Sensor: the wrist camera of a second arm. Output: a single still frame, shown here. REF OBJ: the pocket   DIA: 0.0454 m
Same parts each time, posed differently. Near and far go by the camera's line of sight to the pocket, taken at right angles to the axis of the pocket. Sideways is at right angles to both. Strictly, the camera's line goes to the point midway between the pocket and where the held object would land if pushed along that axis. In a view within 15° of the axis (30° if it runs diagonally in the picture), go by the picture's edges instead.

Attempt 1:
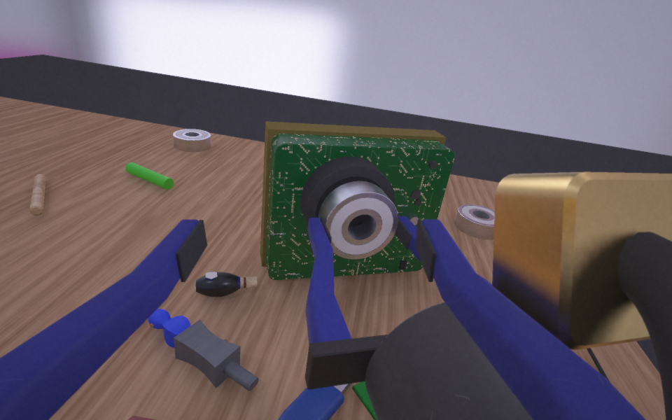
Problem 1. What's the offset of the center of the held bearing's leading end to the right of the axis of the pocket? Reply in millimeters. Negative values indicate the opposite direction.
0
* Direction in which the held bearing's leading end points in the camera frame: [-0.26, -0.47, 0.84]

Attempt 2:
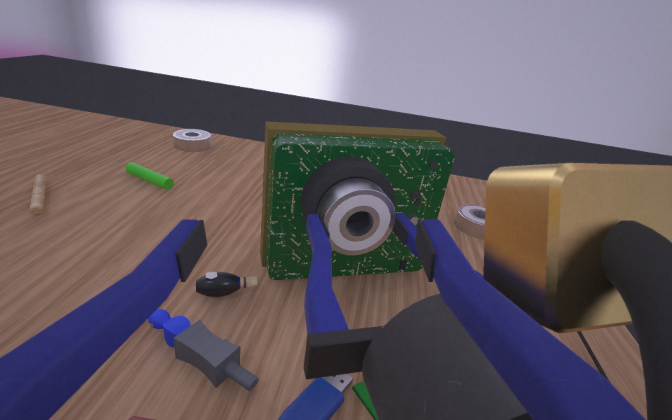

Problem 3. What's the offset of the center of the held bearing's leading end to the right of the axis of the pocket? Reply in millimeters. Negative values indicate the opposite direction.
0
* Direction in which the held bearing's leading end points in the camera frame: [-0.25, -0.47, 0.84]

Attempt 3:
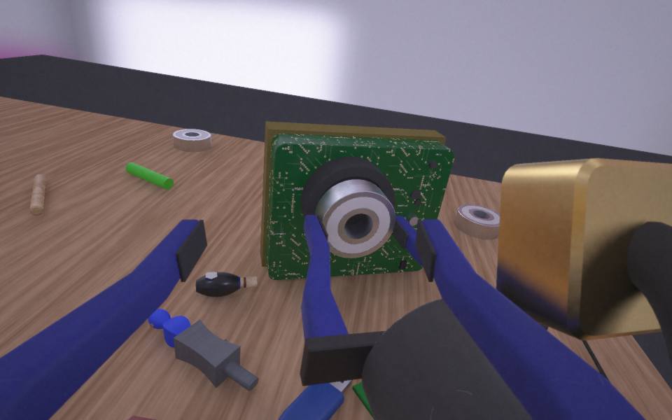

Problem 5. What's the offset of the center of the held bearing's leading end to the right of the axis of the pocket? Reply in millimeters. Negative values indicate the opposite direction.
-1
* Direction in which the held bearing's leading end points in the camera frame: [-0.24, -0.49, 0.84]

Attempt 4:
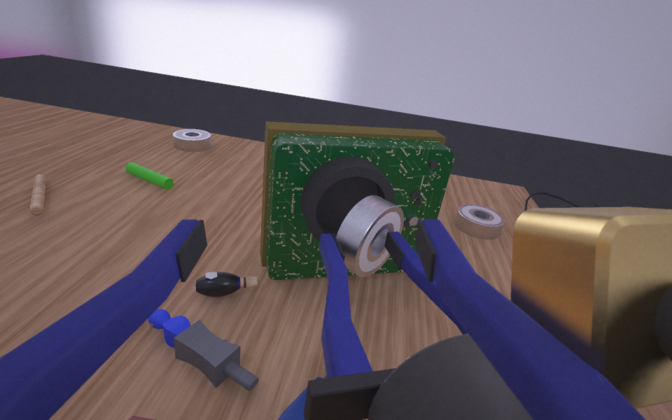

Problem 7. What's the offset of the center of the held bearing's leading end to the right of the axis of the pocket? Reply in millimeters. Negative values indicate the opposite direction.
-2
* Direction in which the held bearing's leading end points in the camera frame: [-0.74, -0.42, 0.53]

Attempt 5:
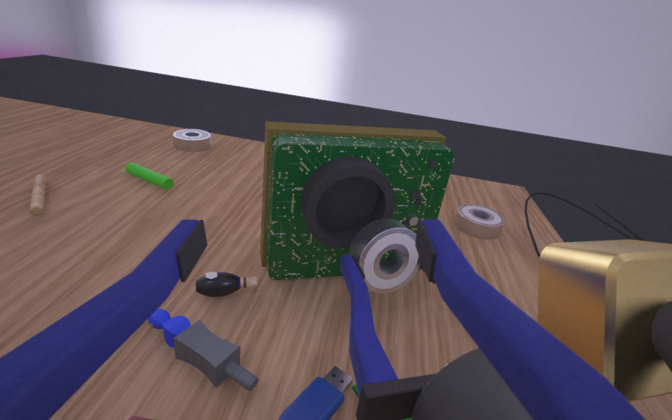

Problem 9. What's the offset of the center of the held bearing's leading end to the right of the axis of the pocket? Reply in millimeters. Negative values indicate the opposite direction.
2
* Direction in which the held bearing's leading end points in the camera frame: [-0.37, -0.34, 0.87]

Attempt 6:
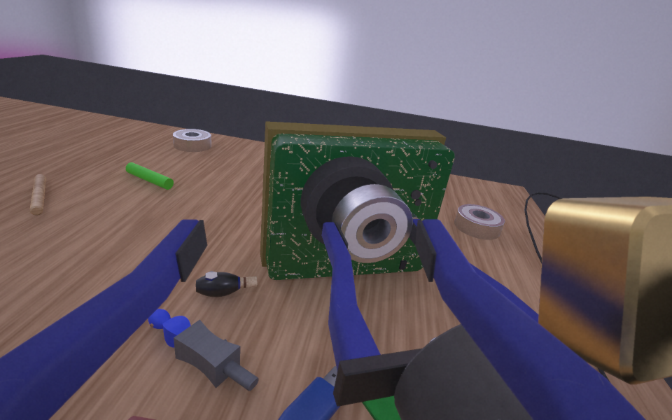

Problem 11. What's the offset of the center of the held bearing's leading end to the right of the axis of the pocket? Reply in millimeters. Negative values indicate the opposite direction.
6
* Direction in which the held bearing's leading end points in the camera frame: [-0.28, -0.50, 0.82]

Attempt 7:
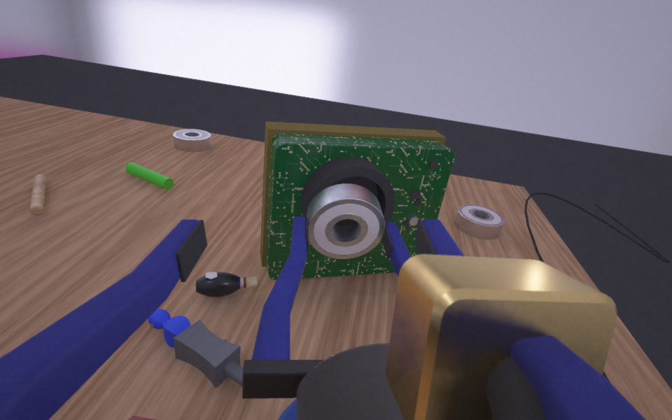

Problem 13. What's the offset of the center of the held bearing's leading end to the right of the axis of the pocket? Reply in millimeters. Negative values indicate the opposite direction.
-6
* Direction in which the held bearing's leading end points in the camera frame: [-0.09, -0.59, 0.80]
